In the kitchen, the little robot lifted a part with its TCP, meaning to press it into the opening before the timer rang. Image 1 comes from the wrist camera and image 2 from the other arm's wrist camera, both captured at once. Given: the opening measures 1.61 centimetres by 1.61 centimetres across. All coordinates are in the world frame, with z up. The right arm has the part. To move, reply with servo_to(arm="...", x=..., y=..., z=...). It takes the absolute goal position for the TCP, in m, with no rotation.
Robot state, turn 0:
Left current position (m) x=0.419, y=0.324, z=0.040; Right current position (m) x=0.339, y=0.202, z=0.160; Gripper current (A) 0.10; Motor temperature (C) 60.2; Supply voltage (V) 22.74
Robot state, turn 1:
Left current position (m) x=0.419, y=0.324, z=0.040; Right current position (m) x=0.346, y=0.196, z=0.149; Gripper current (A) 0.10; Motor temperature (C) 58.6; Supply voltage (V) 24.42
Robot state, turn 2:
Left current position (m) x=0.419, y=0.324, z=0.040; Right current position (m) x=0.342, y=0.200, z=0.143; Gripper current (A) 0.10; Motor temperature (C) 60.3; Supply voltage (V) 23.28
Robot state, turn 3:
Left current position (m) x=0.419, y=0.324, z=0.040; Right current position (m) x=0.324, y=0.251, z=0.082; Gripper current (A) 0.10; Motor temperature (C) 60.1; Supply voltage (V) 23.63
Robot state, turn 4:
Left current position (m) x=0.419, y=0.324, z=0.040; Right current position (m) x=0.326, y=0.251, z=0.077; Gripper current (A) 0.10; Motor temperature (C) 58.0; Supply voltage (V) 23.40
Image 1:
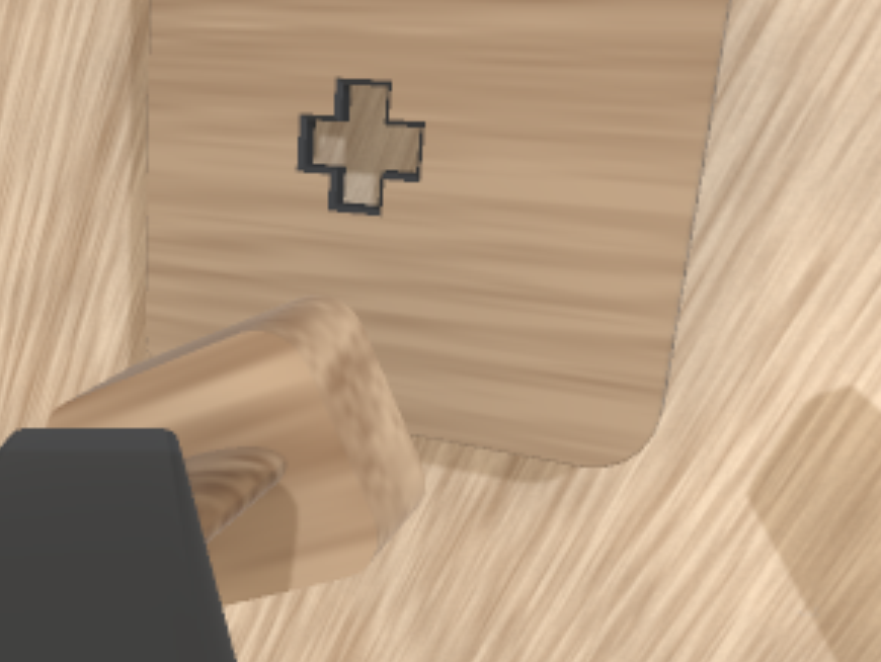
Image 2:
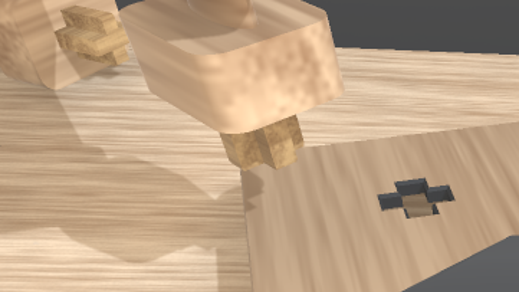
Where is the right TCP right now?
x=0.326, y=0.251, z=0.077
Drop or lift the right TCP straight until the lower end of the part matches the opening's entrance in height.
servo_to(arm="right", x=0.326, y=0.251, z=0.060)
